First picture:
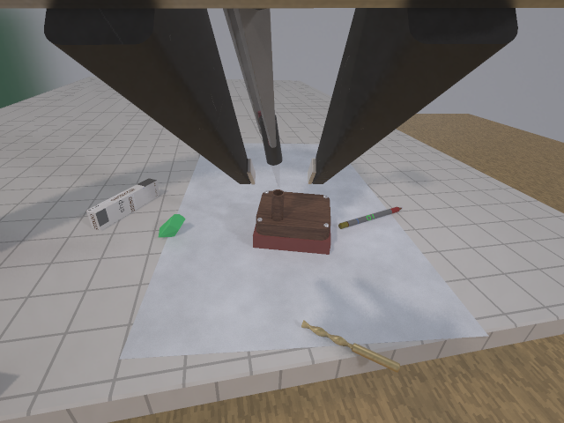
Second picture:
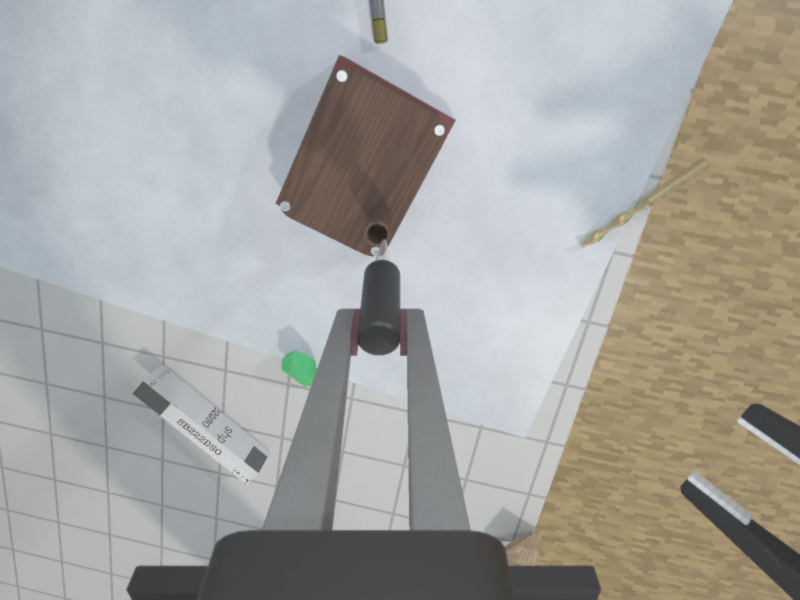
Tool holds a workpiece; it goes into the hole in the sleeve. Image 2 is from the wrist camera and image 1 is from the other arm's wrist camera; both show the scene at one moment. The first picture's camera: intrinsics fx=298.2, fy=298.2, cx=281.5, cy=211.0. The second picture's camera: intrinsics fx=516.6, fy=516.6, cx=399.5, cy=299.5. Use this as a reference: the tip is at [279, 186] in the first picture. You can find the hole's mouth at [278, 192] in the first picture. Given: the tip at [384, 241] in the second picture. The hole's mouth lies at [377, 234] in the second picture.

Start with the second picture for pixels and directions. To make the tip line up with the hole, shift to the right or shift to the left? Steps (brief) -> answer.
Tip at [384, 241], hole at [377, 234]
Gap along the axis ≈ 10.0 mm
Pushed straight in, it lands at [384, 235]
Its miss has a component of 7.4 px to the right
Scale that way ≈ 1.99 px/mm
Offset = 7.4 / 1.99 = 3.7 mm
Final answer: Left

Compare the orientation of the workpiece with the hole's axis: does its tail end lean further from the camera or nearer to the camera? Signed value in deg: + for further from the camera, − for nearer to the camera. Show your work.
Tip at [384, 241]
50 mm back along its center line: [380, 298]
If it were straight, that would be at [379, 279]
The difference has a component of 19.3 px further from the camera
At about 2.3 px/mm, that's 19.3 / 2.3 = 8.4 mm
Its tail end leans asin(8.4 / 50) = 10° that way, so its tip points nearer to the camera
Final answer: +10
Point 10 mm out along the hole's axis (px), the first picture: [278, 185]
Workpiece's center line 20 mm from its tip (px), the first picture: [276, 171]
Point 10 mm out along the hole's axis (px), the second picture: [376, 240]
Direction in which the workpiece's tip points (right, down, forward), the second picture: [0.00, -0.56, 0.83]
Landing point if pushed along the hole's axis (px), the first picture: [278, 194]

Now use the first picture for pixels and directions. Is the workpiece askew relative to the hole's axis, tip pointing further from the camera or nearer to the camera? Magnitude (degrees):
4 degrees further
